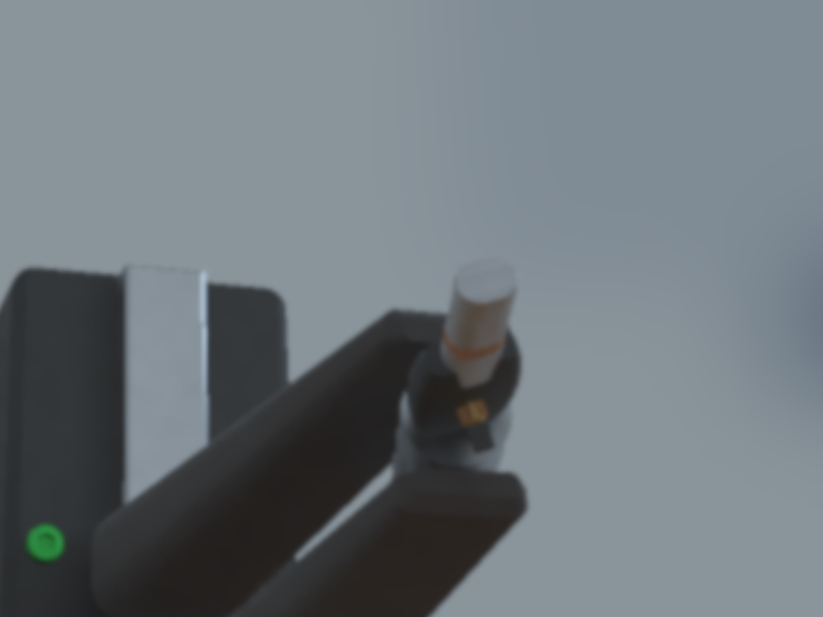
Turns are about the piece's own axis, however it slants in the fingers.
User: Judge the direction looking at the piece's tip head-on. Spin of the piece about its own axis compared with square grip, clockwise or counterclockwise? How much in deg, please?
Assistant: counterclockwise, 15°

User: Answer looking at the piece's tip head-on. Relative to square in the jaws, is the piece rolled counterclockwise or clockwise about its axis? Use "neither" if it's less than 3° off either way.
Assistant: counterclockwise
